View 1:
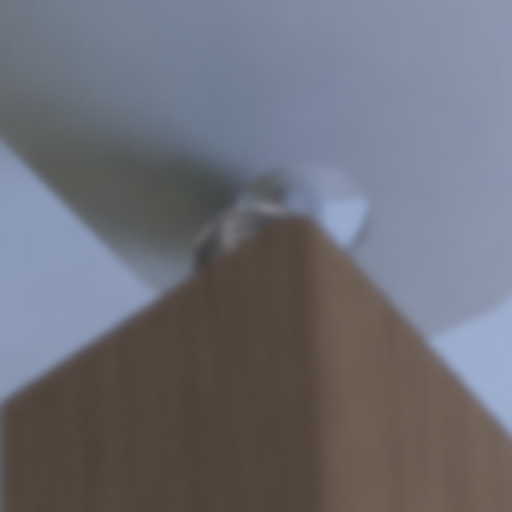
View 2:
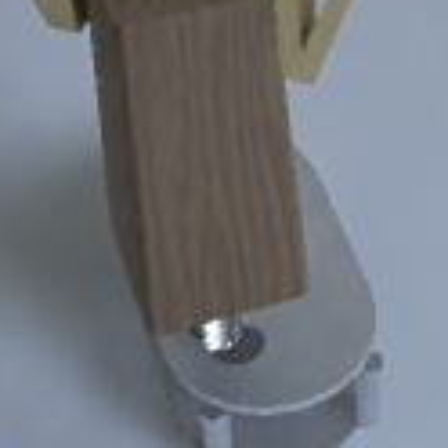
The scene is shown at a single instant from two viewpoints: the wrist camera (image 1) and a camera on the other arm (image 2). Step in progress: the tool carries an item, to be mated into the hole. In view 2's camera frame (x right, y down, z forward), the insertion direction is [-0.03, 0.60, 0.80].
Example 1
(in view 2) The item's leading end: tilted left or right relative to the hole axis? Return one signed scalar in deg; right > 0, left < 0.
0
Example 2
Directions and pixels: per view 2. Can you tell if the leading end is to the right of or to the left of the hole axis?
Left
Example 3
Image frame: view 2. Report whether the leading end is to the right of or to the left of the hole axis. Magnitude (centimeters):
Left, 0.3 cm
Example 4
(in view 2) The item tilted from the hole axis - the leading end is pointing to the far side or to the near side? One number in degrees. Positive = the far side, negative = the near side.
0
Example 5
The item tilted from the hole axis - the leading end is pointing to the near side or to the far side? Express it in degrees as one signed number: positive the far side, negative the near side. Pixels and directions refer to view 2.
0
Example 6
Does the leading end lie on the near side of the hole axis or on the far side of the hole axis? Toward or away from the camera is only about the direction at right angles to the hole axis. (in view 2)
Far side
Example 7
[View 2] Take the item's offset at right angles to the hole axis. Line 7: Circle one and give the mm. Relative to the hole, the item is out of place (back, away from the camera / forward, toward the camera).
Back, away from the camera, 1 mm
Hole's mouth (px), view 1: (301, 220)
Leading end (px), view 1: (257, 254)
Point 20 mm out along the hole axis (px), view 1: (309, 381)
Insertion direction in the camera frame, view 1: [-0.02, -0.69, 0.73]
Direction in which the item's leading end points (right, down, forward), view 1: [-0.02, -0.69, 0.73]
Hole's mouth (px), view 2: (237, 341)
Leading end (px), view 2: (216, 328)
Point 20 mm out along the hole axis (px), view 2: (230, 274)
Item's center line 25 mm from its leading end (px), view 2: (206, 241)
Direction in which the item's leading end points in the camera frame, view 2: [-0.03, 0.60, 0.80]
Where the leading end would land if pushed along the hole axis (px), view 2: (217, 339)
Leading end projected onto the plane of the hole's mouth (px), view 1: (256, 229)
